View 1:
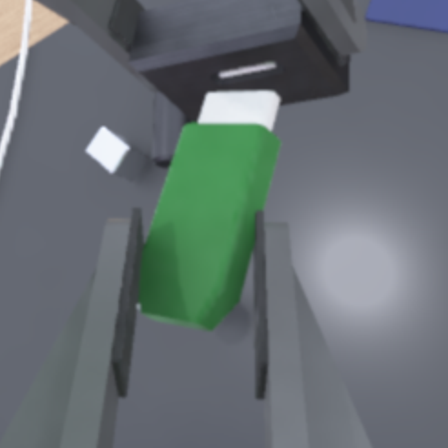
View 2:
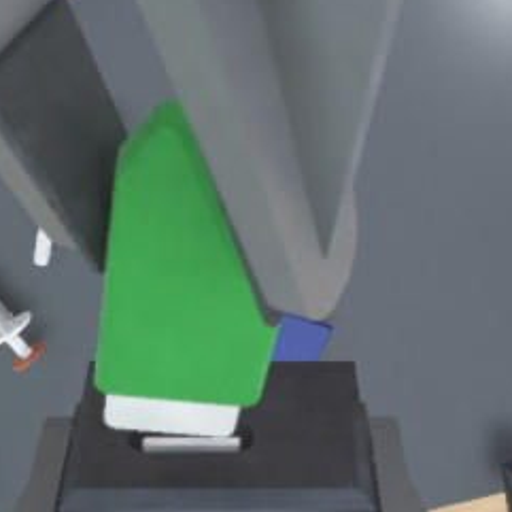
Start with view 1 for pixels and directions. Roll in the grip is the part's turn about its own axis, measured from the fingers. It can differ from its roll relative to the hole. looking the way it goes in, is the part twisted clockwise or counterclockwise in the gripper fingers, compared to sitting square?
counterclockwise
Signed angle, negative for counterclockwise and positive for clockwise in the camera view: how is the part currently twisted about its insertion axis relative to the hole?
-2°
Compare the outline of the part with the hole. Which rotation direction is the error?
Counterclockwise
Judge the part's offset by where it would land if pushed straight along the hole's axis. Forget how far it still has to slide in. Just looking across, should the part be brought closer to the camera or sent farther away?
farther away
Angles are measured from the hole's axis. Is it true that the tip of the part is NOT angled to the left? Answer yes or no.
yes
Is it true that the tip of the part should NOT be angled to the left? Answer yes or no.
no
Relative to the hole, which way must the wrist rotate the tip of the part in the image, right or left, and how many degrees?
Left, 9 degrees
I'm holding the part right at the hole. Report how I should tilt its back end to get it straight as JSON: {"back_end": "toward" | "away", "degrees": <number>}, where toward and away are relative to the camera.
{"back_end": "toward", "degrees": 5}
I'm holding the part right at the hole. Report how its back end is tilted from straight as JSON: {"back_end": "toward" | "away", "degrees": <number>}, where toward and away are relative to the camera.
{"back_end": "away", "degrees": 5}
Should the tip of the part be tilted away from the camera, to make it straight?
Yes
